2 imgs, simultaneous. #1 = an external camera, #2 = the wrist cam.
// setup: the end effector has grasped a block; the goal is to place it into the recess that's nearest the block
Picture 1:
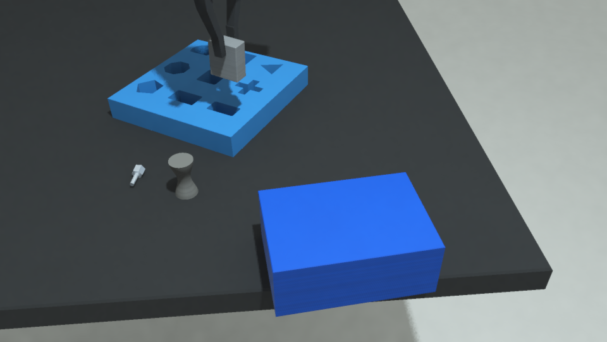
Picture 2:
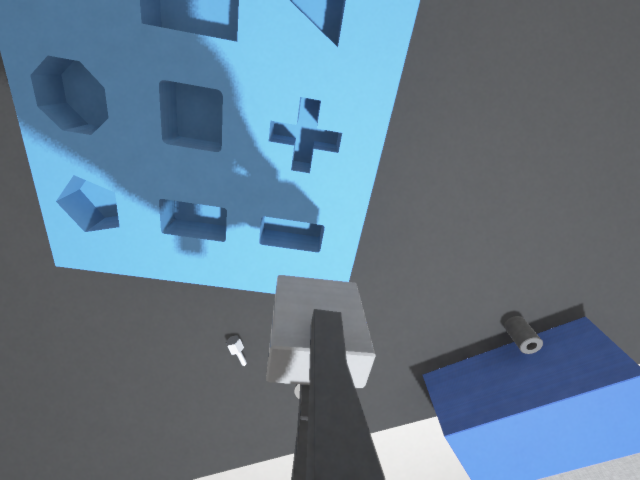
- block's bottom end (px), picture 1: (228, 75)
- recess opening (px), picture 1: (223, 108)
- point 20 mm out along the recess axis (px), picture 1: (221, 94)
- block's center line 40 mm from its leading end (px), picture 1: (226, 42)
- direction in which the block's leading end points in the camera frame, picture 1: [-0.03, 0.77, 0.64]
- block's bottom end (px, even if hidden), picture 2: (315, 293)
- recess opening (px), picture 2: (291, 235)
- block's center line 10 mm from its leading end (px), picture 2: (315, 307)
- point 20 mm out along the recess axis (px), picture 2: (289, 251)
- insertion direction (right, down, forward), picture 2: [-0.01, -0.47, 0.88]
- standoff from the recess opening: 49.9 mm
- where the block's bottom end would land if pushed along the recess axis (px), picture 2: (315, 242)
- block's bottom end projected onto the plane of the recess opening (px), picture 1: (232, 112)
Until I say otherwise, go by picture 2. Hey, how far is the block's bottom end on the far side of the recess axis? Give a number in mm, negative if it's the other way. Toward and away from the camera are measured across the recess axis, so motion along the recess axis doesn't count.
4.0
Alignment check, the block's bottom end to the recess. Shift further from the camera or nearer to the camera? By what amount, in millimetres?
nearer, 4.0 mm
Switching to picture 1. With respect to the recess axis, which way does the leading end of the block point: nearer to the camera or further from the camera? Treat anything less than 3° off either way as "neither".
neither
